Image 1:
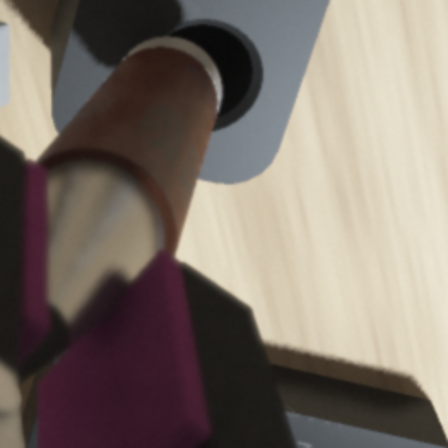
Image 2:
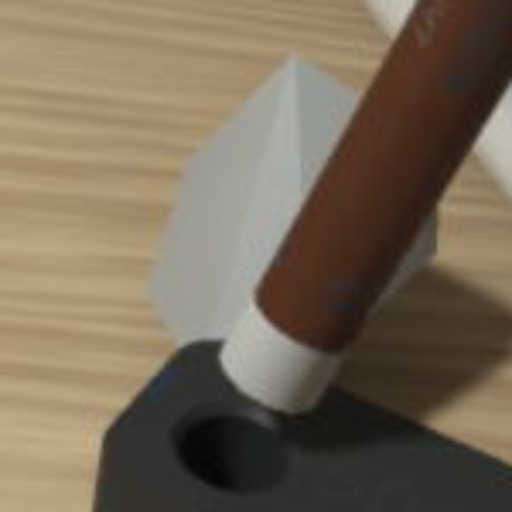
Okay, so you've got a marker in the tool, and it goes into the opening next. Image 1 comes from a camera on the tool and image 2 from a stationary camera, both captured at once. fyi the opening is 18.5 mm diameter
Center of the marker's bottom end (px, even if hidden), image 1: (168, 89)
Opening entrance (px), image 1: (200, 77)
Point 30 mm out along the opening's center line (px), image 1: (221, 154)
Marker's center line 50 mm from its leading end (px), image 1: (135, 148)
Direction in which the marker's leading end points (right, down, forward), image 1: [0.17, -0.12, 0.98]
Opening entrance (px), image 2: (236, 446)
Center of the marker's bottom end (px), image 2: (267, 379)
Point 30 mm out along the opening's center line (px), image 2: (266, 303)
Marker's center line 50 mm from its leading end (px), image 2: (415, 125)
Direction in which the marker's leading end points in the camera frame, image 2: [-0.40, 0.75, 0.52]
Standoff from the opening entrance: 9.9 mm
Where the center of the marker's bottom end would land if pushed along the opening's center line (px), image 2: (257, 424)
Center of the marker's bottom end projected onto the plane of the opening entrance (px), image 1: (163, 66)
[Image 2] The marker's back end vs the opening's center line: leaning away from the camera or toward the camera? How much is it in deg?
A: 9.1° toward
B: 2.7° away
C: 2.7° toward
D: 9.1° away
D
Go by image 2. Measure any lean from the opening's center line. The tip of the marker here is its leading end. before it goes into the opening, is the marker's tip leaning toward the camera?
yes
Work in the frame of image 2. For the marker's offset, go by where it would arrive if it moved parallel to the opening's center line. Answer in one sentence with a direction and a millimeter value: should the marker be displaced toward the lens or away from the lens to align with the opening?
It should be displaced 6.4 mm toward the lens.
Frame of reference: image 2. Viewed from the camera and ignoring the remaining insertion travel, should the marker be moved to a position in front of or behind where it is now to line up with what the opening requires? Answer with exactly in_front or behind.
in_front
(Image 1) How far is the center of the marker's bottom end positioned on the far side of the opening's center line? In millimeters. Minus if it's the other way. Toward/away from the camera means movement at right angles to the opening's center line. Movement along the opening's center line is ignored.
-3.6
